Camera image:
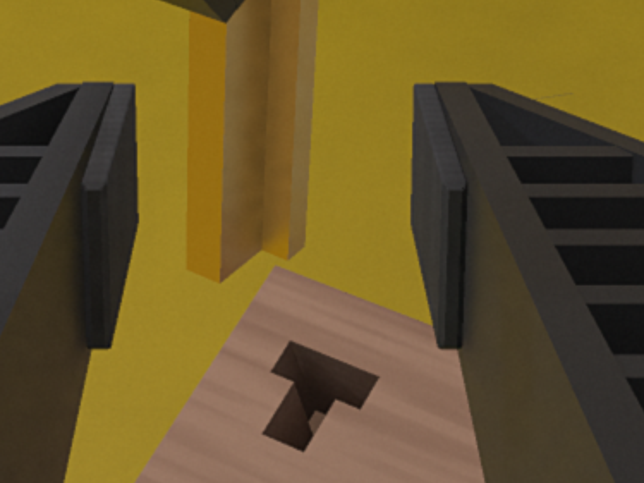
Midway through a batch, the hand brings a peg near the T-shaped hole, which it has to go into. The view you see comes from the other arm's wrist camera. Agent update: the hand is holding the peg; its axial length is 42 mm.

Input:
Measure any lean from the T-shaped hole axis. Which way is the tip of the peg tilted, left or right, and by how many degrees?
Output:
Left, 18 degrees

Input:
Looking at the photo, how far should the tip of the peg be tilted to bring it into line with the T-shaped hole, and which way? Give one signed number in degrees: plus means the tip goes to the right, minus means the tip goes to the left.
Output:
18°

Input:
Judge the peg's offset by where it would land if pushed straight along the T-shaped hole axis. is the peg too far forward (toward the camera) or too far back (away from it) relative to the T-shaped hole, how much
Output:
too far back, 1.7 mm

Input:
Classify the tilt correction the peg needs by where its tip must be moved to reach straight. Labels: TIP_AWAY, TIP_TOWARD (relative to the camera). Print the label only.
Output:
TIP_AWAY

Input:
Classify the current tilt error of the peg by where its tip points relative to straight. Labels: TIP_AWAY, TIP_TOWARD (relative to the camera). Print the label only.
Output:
TIP_TOWARD

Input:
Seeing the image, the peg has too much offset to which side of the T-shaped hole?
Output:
The left

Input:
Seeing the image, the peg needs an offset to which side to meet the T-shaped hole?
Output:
The right
